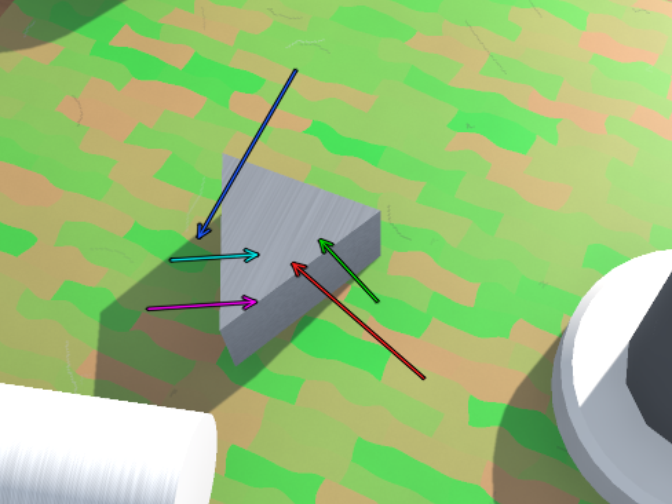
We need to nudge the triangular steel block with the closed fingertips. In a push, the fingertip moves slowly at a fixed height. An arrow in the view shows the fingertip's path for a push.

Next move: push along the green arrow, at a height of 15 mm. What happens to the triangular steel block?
It slides, and turns counterclockwise by about 30° (seen from above).
